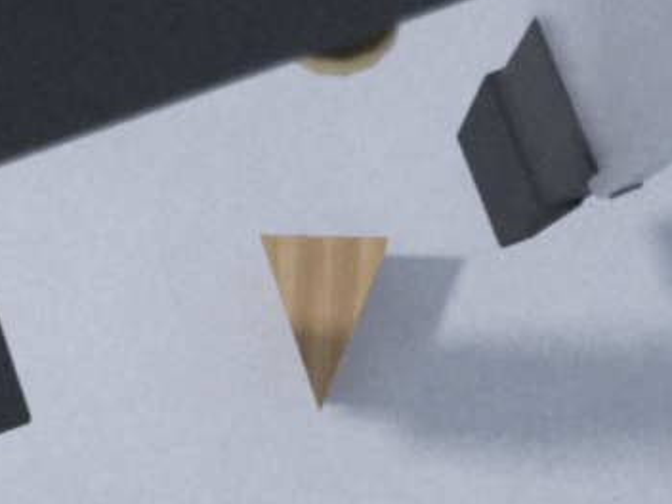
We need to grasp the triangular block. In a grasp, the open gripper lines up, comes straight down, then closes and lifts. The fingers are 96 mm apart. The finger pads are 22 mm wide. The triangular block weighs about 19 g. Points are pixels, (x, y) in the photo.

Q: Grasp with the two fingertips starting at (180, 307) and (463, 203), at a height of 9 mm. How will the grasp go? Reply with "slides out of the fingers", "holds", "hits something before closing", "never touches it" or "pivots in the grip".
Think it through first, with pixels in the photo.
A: Way in: clear.
The fingers overlap it by 26 mm from their tips.
Width at the pads: 34 mm
Once gripped, the pads press on it head-on.
Weight: about 19 g
Center of mass: (325, 299), 13 mm horizontally from the middle of where it's gripped
The pads can hold that.
Answer: holds
